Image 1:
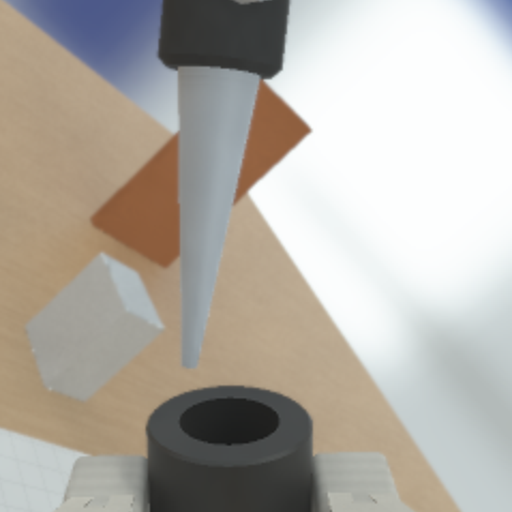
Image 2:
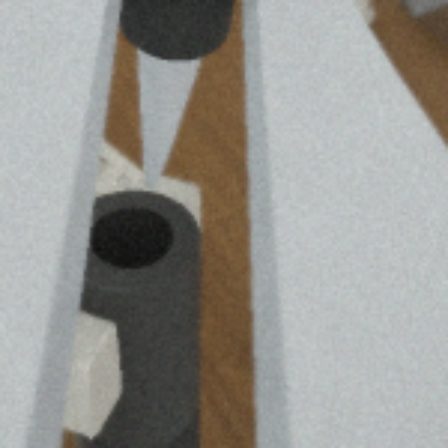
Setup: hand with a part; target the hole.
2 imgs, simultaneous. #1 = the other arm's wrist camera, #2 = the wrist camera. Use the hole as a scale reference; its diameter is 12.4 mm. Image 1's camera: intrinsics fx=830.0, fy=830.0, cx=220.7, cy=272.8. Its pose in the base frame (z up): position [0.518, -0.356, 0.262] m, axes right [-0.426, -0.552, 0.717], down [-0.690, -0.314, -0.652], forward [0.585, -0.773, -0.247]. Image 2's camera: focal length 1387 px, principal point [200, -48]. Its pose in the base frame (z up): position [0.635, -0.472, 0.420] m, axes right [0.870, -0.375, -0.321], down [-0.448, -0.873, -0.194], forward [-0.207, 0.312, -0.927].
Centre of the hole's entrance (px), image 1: [229, 420]
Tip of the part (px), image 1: [189, 366]
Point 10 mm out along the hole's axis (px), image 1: [228, 344]
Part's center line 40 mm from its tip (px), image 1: [223, 30]
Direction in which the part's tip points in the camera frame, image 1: [-0.10, 0.98, 0.14]
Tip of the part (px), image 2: [151, 184]
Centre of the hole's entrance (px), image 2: [131, 237]
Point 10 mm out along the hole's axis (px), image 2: [129, 187]
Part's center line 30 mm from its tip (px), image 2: [170, 50]
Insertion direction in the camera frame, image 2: [0.00, 0.82, 0.57]
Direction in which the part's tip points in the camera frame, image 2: [-0.11, 0.71, 0.70]
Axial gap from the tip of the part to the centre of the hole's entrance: 6.8 mm
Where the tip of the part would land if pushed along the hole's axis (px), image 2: [152, 217]
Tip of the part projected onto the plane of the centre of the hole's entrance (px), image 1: [190, 416]

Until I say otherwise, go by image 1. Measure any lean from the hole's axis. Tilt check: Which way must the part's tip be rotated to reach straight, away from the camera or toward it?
The tip must be rotated 9° away from the camera.

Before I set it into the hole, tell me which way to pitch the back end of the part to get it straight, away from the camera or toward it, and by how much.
Toward the camera by 9°

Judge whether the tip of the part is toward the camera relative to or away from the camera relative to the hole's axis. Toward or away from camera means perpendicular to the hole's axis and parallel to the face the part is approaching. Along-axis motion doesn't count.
Away

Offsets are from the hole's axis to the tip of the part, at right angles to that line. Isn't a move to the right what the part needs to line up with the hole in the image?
Yes

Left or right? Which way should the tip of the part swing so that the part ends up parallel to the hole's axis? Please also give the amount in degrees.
Right, 7 degrees

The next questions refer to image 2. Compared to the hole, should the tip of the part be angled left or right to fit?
Right.
